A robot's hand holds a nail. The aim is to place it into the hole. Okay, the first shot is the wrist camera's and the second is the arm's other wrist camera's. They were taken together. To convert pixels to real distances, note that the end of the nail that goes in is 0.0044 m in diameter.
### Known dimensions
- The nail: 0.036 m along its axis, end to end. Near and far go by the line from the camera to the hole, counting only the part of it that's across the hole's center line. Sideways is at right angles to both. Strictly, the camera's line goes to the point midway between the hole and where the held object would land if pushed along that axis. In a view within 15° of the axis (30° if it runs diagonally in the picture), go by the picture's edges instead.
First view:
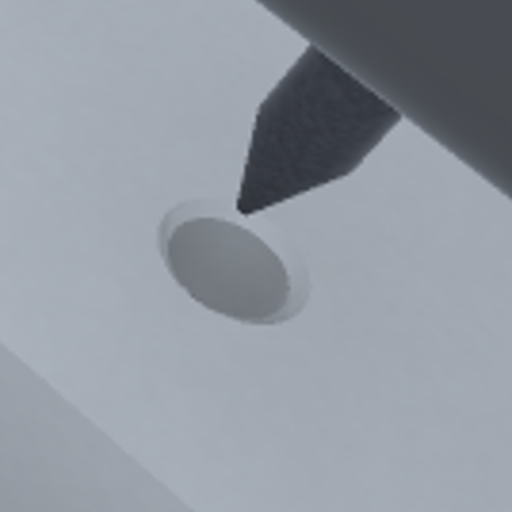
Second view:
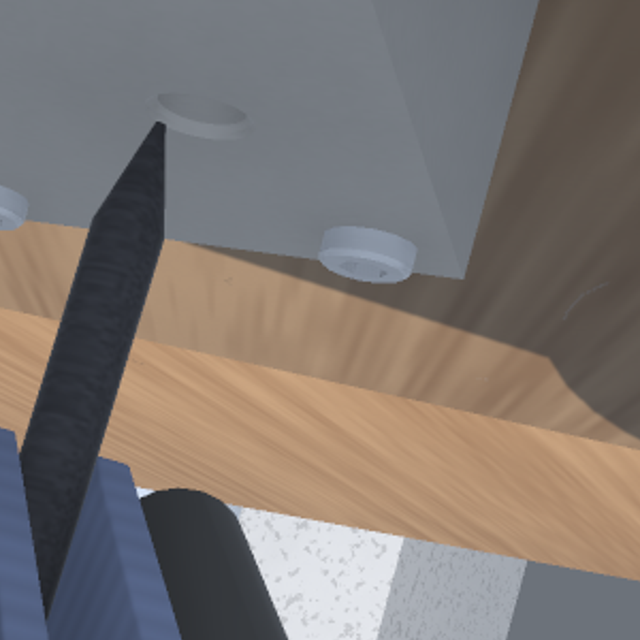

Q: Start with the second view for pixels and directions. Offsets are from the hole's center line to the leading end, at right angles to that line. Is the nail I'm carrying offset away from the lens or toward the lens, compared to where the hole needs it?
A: It's offset away from the lens.
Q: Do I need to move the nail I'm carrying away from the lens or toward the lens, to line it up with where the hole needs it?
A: I need to move it toward the lens.
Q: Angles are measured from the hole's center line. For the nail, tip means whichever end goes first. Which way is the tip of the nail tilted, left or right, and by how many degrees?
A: Right, 2 degrees
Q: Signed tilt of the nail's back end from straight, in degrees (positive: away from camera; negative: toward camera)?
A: -3°
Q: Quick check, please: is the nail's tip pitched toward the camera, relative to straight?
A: No
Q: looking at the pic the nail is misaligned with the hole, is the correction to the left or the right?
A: to the right
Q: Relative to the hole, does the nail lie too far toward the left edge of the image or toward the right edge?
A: It lies too far toward the left edge.
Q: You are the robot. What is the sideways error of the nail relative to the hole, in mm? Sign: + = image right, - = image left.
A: -2 mm
